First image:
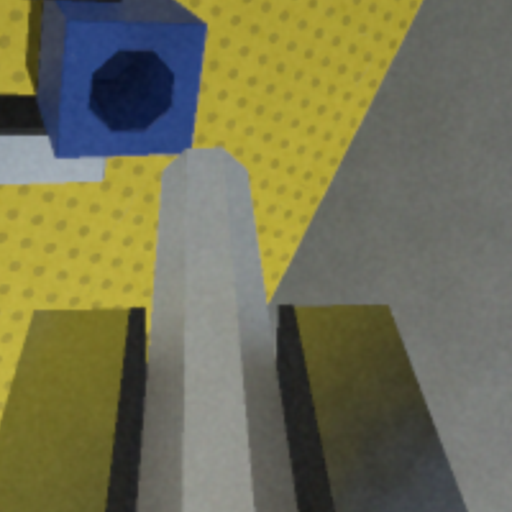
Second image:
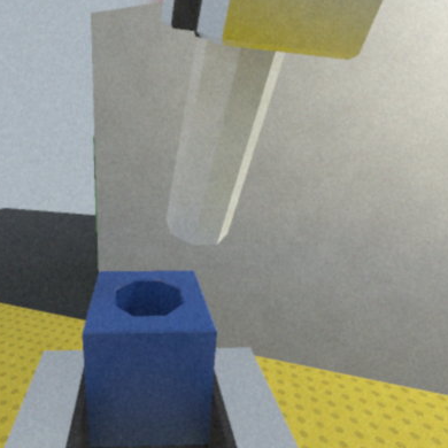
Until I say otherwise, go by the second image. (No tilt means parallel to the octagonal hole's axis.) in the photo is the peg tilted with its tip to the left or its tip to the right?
left
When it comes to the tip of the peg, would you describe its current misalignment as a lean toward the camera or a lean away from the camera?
Away
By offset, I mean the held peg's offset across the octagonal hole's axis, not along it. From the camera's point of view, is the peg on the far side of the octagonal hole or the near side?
The far side
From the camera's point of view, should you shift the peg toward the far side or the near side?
The near side
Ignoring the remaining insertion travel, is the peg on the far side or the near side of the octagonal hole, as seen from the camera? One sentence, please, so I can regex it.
It is on the far side.
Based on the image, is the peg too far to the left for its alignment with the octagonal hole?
No
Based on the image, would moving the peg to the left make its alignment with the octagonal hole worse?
No
